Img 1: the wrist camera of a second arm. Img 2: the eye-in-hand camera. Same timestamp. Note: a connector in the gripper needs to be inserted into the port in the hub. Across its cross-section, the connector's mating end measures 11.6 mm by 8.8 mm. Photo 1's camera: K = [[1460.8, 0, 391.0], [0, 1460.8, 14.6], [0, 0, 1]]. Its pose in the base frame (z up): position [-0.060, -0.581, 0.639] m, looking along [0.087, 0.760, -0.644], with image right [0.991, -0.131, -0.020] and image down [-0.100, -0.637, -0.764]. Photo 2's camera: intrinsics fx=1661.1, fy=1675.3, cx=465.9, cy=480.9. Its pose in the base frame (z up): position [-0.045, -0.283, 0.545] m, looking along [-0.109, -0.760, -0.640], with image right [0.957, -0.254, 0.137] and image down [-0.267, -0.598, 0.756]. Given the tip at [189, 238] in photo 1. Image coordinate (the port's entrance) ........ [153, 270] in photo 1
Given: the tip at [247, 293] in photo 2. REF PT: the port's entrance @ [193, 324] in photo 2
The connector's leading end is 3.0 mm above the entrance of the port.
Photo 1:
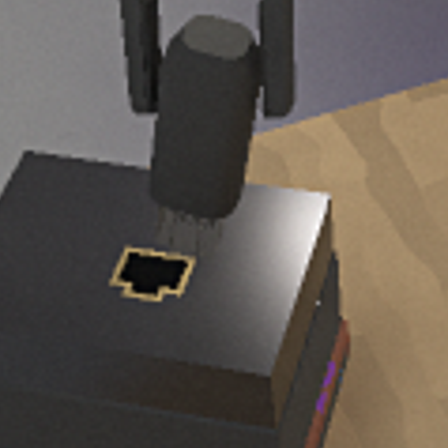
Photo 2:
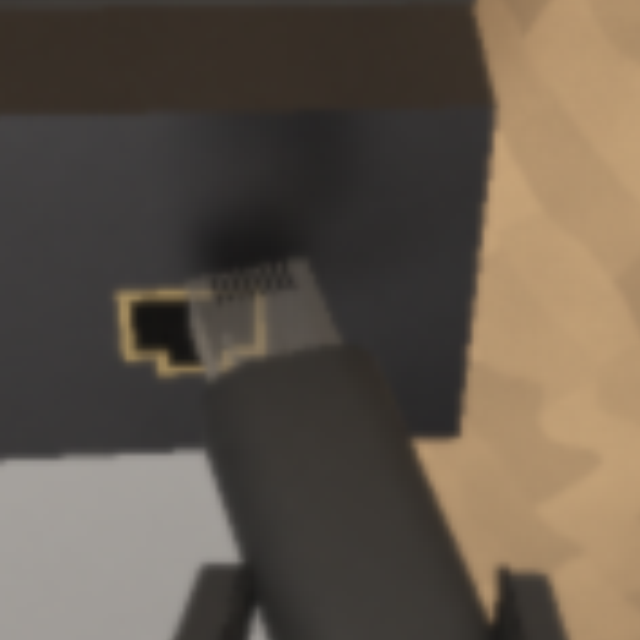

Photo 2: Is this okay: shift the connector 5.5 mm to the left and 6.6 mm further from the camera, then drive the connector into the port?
No. Tilt the connector's back end 12° to the left, pivoting on its tip. Then make that move, and slide it straight in.
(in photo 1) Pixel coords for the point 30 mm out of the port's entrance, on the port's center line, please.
[132, 161]
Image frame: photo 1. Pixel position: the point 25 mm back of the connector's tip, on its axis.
[201, 152]
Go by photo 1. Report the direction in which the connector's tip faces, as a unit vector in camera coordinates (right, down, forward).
[-0.18, 0.73, 0.66]
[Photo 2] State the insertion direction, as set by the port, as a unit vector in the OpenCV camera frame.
[-0.14, -0.76, 0.64]
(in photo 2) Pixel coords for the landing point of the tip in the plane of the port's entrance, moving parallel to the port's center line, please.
[245, 272]
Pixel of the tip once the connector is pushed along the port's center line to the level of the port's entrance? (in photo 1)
[190, 248]
